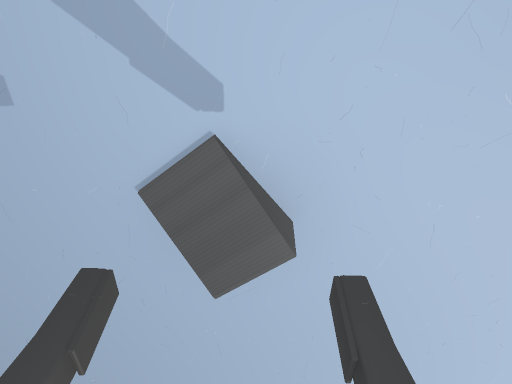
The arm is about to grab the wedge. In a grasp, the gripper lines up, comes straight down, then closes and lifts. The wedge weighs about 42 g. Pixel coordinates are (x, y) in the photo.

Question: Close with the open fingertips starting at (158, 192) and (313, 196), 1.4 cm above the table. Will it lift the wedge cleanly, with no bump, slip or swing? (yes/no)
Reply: no
